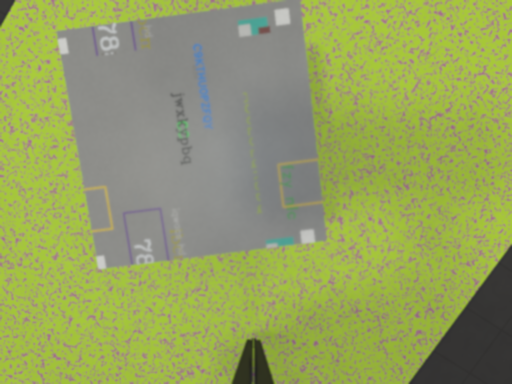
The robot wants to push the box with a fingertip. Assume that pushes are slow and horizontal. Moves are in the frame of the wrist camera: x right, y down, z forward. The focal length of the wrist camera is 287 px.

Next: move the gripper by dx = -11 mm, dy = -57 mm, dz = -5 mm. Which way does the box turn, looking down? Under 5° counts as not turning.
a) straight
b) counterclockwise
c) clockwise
a

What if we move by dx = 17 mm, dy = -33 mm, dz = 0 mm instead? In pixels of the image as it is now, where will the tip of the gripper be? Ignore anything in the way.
(295, 265)
